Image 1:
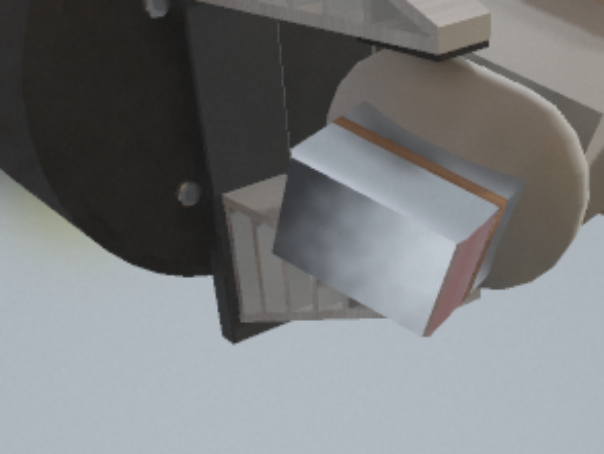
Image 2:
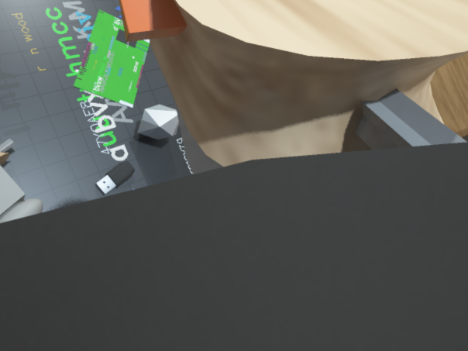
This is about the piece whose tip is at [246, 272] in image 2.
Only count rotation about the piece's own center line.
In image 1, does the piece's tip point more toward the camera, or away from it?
Toward
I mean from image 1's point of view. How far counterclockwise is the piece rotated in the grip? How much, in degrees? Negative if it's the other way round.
-19
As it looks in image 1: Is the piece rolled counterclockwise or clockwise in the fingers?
Clockwise
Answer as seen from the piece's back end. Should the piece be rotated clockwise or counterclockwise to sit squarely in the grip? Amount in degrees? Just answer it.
Clockwise, 19 deg
